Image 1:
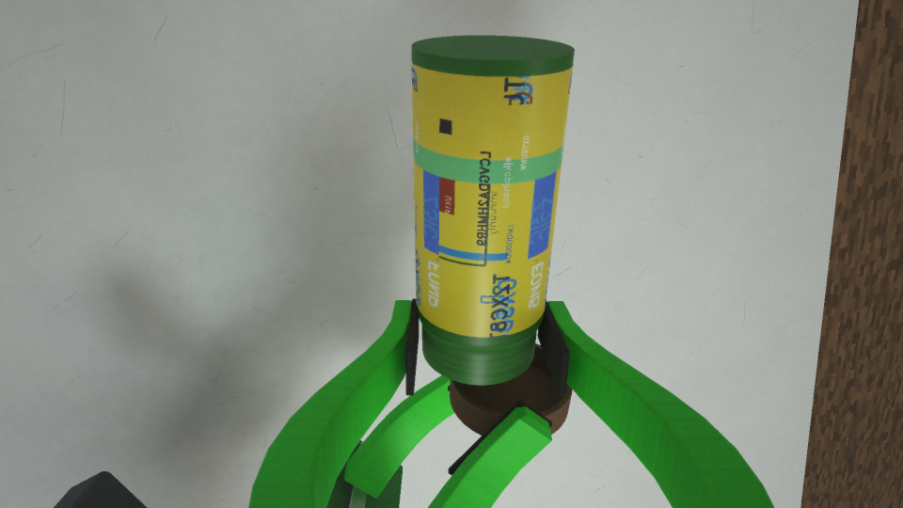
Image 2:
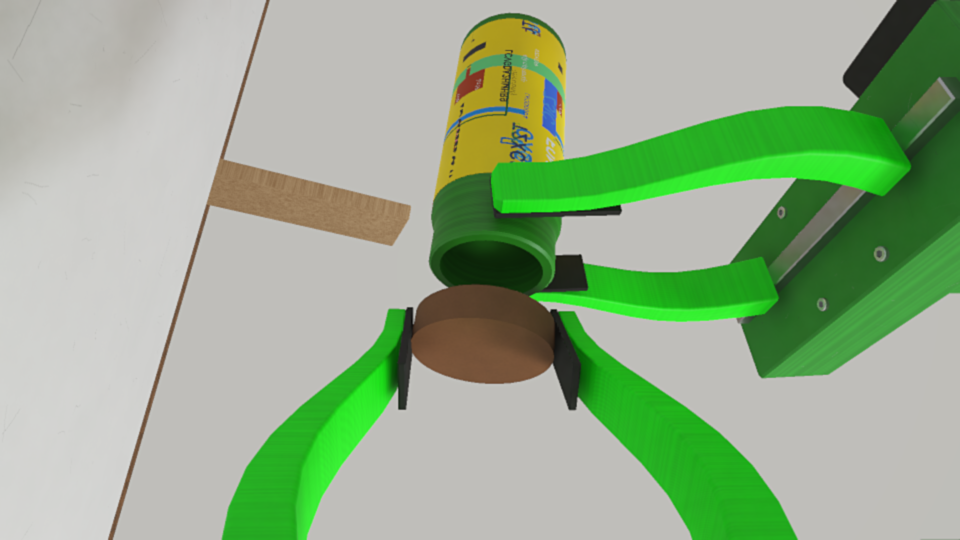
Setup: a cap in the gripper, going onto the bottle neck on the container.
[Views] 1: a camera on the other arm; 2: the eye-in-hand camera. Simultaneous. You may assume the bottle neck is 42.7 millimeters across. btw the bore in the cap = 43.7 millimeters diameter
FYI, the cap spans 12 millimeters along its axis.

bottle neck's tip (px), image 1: [478, 348]
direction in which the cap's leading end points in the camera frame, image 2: [0.09, -0.82, 0.57]
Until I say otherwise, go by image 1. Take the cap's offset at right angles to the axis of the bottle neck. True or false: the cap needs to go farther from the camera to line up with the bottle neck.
False
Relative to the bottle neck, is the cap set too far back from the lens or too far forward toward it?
Too far back from the lens, 1.7 mm.
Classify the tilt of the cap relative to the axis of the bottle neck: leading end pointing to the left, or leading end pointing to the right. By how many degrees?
2 degrees right
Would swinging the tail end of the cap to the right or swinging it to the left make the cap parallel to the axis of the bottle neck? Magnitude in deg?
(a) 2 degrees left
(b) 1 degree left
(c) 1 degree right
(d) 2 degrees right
d
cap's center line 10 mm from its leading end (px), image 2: [482, 348]
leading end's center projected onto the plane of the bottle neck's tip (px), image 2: [488, 291]
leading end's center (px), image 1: [511, 374]
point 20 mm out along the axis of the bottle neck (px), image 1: [476, 388]
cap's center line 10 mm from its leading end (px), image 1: [509, 393]
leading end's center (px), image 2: [484, 322]
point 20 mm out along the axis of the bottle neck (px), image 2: [485, 323]
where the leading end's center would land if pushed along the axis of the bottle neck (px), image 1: [513, 348]
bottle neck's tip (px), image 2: [491, 270]
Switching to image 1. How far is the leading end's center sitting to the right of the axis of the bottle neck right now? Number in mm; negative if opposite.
13.6
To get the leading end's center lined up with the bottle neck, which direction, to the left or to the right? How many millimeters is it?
13.6 mm left
